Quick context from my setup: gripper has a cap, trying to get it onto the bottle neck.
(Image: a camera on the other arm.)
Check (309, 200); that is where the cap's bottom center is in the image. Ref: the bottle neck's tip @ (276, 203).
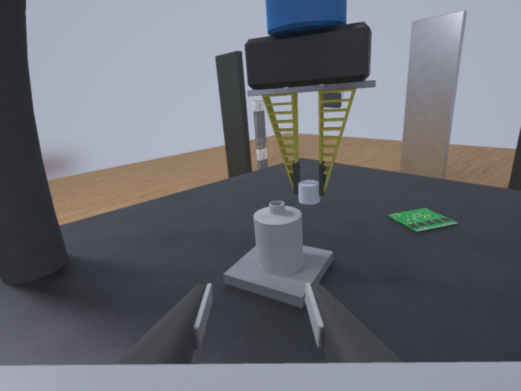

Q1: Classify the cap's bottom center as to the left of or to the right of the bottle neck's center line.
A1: right
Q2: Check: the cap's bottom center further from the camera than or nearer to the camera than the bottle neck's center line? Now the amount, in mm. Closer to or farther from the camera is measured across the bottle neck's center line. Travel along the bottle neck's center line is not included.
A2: Unclear from this view: somewhere between 6.0 mm nearer and 7.0 mm further. I'd look again from closer, or from another side.
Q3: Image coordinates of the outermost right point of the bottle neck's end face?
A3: (284, 203)
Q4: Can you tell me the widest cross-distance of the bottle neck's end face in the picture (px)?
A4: 15 px
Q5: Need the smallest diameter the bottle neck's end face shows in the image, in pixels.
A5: 5 px
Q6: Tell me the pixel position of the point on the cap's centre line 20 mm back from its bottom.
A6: (309, 183)
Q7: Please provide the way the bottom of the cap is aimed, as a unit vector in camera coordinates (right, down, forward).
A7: [0.07, 0.94, 0.33]
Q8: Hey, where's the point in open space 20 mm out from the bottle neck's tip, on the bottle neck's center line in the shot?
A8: (275, 186)
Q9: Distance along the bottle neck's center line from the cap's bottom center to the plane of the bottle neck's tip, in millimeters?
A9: 0.1 mm
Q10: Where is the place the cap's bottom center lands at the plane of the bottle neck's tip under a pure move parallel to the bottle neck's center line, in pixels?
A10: (309, 200)
